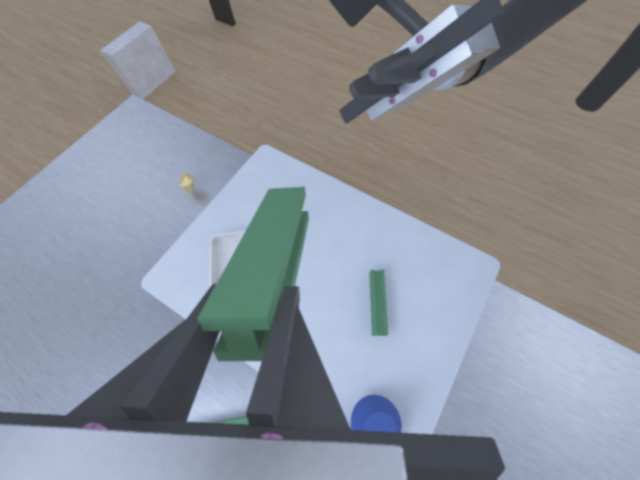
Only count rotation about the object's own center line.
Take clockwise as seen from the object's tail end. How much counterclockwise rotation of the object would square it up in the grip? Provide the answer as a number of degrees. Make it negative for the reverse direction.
-4.7
